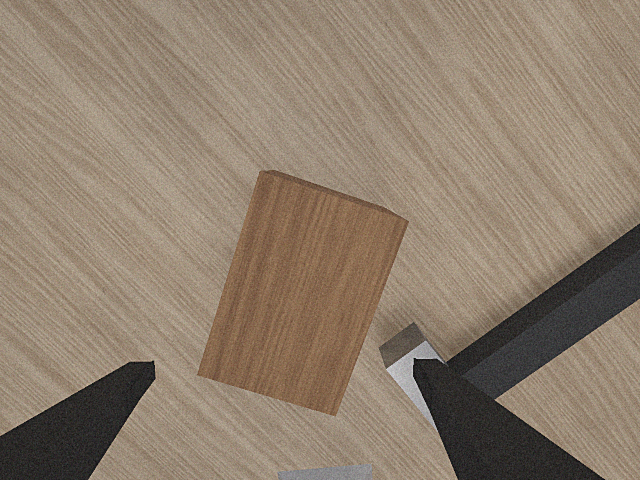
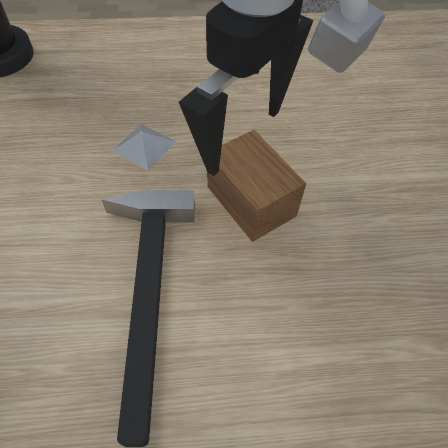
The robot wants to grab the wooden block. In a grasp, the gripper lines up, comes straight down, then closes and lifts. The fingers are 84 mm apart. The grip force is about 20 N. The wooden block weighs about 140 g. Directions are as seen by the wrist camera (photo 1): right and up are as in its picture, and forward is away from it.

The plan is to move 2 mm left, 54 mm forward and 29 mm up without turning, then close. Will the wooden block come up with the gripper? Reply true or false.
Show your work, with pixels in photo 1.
Open fingertips: [199, 268] and [382, 267]
Their height above the table: 14 mm
Way in: clear.
The fingers overlap it by 39 mm from their tips.
Width at the pads: 59 mm
Once gripped, the pads press on it about 15° from head-on.
Weight: about 140 g
Center of mass: [301, 280], 3 mm horizontally from the middle of where it's gripped
The pads can hold that.
Answer: true
